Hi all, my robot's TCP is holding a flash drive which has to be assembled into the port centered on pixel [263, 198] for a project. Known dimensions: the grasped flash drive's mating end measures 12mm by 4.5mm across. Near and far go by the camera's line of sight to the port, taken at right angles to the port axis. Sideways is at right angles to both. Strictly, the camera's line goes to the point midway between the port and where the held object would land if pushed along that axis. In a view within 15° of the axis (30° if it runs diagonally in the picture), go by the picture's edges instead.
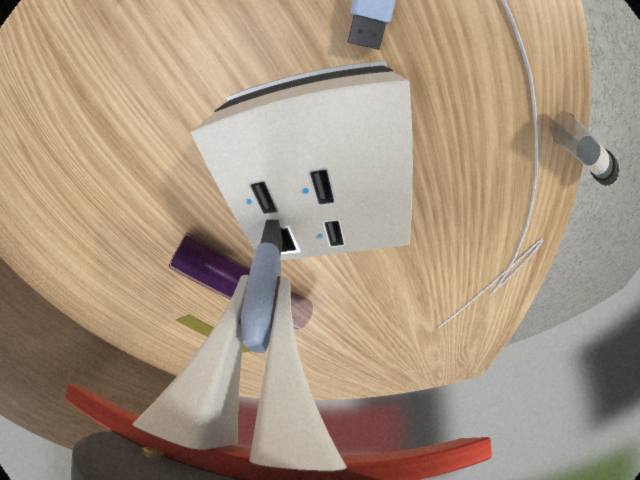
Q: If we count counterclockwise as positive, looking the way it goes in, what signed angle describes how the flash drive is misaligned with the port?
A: -13°

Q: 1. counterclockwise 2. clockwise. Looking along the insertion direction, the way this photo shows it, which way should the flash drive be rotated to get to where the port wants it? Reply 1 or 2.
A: 1

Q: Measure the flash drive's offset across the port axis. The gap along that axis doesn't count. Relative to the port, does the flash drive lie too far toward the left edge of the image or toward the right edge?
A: It lies too far toward the right edge.

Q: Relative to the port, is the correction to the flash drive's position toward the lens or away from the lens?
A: Toward the lens

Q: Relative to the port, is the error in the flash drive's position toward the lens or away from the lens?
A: Away from the lens

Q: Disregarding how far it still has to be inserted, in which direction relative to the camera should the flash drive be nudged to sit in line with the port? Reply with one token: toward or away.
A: toward
